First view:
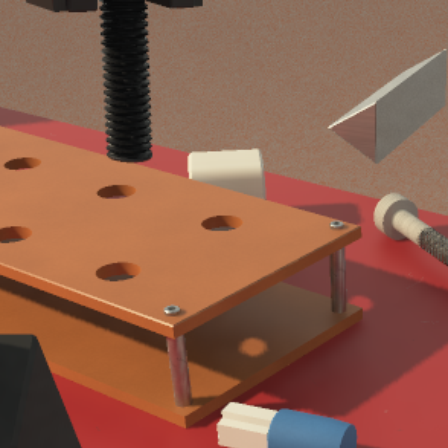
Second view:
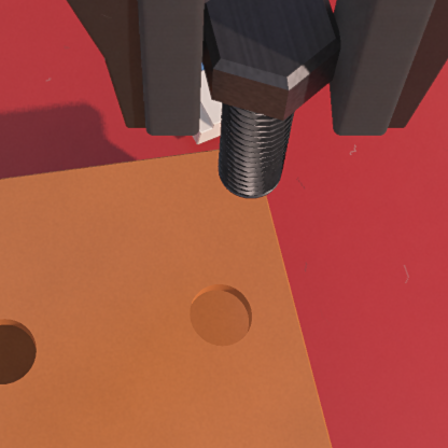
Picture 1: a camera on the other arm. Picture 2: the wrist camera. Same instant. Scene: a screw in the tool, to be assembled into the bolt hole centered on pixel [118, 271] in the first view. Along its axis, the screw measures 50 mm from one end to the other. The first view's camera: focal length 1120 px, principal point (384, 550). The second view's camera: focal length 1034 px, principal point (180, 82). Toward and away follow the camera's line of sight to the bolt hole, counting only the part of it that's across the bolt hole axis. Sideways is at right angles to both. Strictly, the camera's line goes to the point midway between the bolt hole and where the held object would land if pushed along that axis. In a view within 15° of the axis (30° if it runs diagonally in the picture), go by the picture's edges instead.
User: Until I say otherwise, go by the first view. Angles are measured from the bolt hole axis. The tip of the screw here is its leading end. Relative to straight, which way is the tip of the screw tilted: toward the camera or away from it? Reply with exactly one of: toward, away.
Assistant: toward
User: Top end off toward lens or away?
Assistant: away
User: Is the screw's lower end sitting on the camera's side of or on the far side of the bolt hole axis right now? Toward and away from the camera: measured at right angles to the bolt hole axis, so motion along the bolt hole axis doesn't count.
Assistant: camera's side
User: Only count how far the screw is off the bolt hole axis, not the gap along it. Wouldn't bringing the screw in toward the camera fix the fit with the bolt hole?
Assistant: No
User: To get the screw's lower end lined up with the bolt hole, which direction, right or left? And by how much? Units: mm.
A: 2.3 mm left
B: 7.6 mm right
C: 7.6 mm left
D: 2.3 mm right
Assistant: C
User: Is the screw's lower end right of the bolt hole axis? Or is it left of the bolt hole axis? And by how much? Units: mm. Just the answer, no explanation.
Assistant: 7.6 mm right
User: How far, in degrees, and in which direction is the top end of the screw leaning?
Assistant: 6° to the right
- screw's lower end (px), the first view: (129, 156)
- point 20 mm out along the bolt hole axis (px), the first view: (107, 203)
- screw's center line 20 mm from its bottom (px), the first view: (126, 74)
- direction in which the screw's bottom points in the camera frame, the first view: [-0.08, 0.83, 0.55]
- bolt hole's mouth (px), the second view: (221, 314)
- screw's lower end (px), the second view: (249, 170)
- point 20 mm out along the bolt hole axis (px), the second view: (237, 282)
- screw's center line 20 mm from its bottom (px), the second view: (256, 118)
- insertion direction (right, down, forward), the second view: [-0.12, 0.49, 0.86]
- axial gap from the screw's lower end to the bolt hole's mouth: 36.6 mm
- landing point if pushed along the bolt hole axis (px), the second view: (219, 242)
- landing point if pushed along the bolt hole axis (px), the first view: (148, 288)
